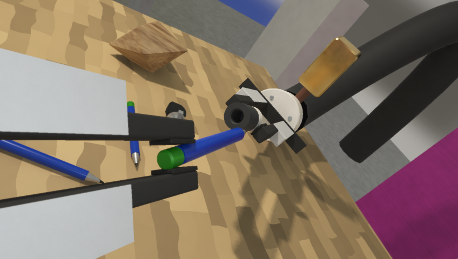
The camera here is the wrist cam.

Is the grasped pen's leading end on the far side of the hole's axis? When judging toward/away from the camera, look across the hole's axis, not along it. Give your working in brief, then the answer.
Leading end at (246, 131), hole at (236, 116)
Gap along the axis ≈ 2.1 mm
Pushed straight in, it lands at (247, 131)
Its miss has a component of 12.7 px to the near side
Scale that way ≈ 1.18 px/mm
Offset = 12.7 / 1.18 = 10.8 mm
Final answer: No
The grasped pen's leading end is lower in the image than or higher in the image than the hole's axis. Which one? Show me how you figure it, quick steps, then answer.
Leading end at (246, 131), hole at (236, 116)
Gap along the axis ≈ 2.1 mm
Pushed straight in, it lands at (247, 131)
Its miss has a component of 13.3 px toward the bottom of the picture
Scale that way ≈ 1.27 px/mm
Offset = 13.3 / 1.27 = 10.5 mm
Final answer: Lower
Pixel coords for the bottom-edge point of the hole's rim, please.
(235, 122)
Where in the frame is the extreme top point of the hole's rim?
(237, 109)
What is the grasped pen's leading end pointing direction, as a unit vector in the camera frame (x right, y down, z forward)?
[0.43, -0.13, 0.90]
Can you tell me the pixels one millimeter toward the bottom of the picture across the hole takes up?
1.3
